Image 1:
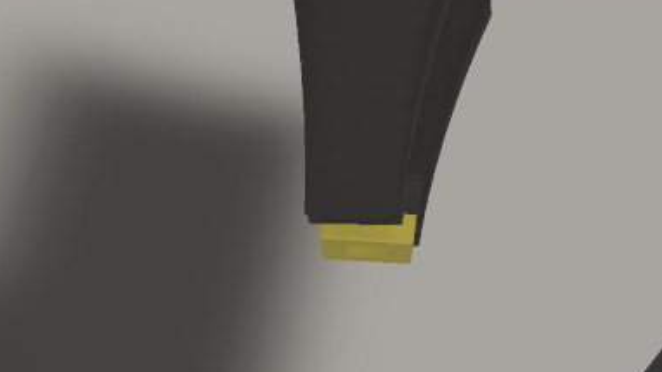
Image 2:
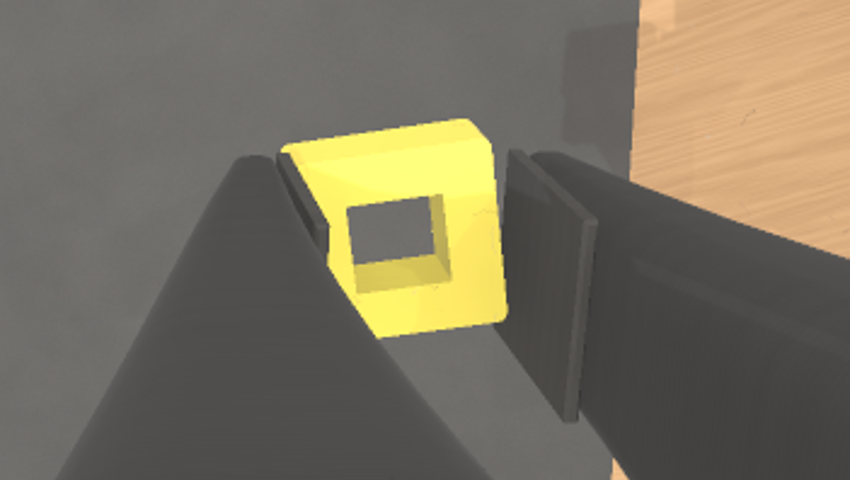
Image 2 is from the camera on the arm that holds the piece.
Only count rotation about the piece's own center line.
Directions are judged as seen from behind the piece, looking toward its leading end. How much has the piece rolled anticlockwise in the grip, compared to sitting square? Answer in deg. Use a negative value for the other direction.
9
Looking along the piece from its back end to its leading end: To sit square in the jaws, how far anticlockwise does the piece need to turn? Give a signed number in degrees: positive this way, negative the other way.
-9
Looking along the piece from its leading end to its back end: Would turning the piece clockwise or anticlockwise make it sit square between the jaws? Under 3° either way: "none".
Anticlockwise
